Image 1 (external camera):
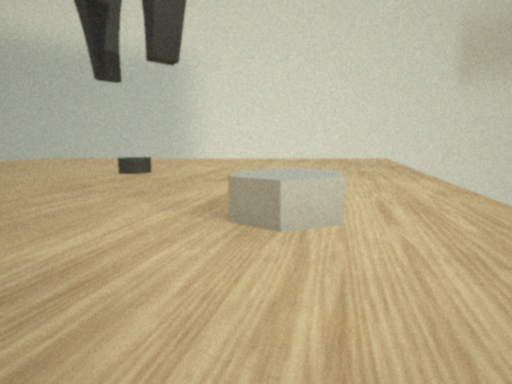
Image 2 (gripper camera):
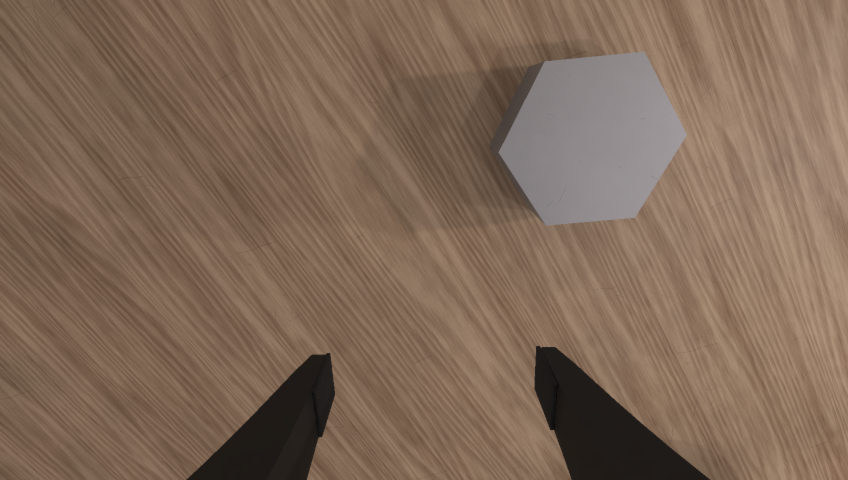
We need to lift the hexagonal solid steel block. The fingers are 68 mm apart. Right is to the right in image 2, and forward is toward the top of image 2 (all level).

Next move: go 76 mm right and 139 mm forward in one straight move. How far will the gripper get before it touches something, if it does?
All the way
